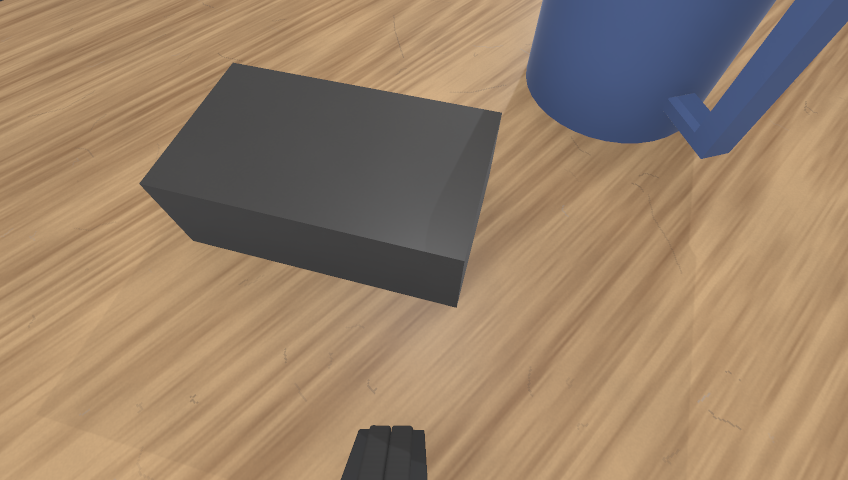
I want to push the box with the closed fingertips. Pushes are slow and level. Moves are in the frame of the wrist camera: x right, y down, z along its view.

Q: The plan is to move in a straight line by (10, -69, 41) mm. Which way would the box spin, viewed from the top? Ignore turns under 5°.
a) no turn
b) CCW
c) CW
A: b

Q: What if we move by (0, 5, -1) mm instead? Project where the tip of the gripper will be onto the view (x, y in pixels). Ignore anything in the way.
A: (391, 463)

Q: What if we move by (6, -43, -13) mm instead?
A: (411, 302)

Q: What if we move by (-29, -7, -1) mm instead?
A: (290, 421)

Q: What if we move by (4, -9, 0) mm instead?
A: (407, 414)

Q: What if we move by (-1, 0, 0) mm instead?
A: (389, 445)
